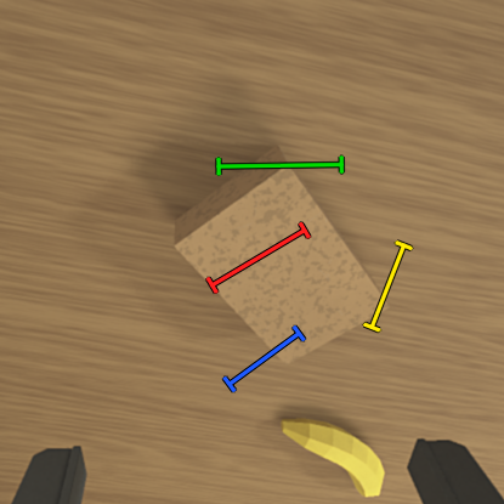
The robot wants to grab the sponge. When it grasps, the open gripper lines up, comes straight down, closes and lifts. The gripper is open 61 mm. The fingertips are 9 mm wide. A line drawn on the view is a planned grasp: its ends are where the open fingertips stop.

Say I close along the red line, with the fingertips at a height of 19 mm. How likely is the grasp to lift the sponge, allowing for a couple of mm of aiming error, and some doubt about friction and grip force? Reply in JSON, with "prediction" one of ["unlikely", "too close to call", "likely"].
{"prediction": "unlikely"}
